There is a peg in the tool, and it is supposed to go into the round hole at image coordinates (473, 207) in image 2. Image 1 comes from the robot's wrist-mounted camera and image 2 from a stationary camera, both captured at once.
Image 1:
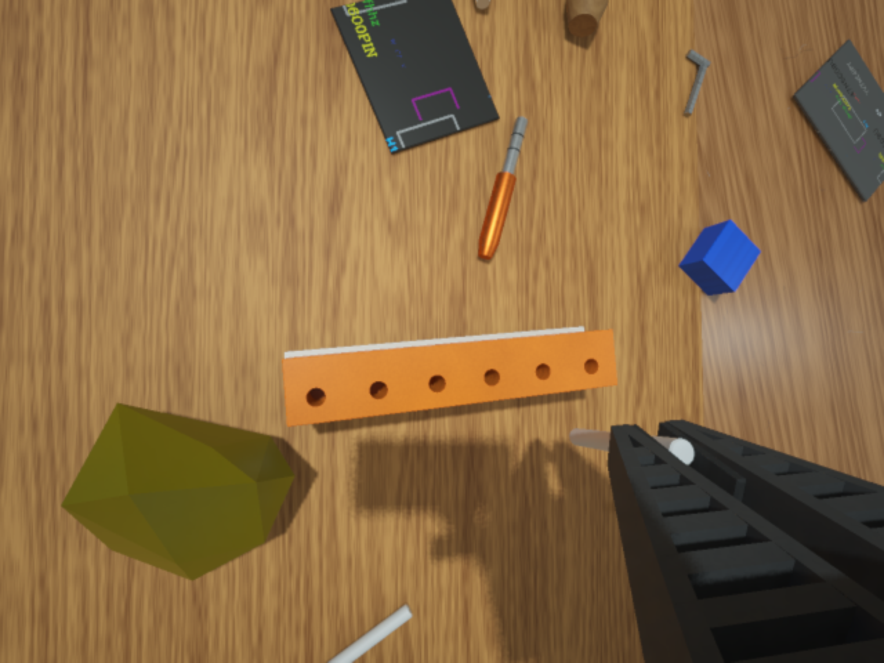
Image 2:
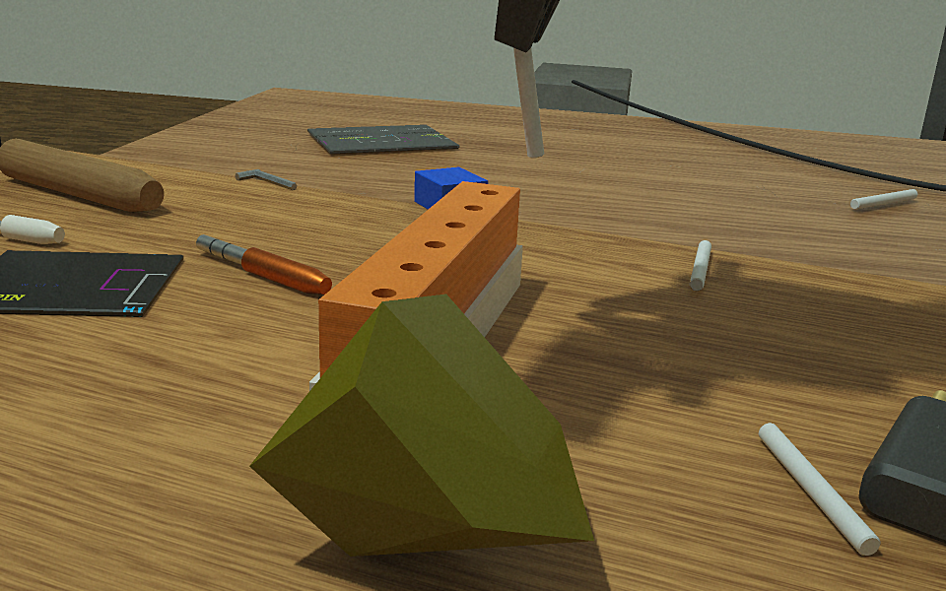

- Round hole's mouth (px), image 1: (543, 371)
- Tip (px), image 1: (576, 436)
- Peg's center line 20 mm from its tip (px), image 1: (608, 441)
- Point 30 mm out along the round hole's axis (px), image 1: (591, 378)
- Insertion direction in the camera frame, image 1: [-0.23, 0.03, 0.97]
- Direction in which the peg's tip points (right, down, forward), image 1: [-0.09, 0.19, 0.98]
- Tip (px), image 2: (536, 155)
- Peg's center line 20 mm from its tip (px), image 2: (528, 94)
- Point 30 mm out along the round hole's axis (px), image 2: (477, 118)
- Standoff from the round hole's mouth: 20.1 mm
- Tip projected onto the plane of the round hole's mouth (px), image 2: (531, 215)
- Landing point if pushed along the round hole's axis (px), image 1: (546, 424)
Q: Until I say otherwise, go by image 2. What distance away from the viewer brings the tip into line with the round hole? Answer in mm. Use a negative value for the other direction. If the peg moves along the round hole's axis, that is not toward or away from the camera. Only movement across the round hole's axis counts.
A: 5.2
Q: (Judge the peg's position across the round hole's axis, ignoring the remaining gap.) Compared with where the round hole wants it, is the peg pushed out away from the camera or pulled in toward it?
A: Pulled in
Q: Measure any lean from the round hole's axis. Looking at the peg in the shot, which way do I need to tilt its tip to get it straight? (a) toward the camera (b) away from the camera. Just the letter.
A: a
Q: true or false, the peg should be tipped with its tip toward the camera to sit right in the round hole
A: true
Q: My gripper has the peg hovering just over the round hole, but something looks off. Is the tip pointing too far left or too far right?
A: Too far right.
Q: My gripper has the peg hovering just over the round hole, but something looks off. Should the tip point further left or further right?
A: Further left.
